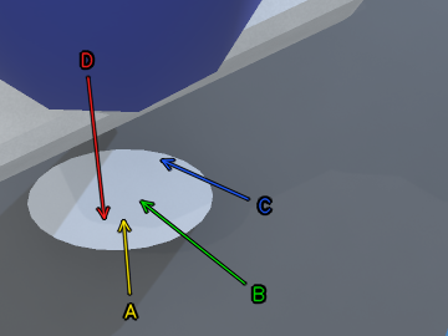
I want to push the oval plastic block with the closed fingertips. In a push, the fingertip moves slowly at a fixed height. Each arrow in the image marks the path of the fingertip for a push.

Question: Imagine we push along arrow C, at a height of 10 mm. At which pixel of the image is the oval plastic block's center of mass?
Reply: [121, 201]

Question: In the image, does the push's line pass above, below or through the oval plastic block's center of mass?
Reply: Above it

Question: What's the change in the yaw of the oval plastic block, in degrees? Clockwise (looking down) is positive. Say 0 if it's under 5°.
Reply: -25
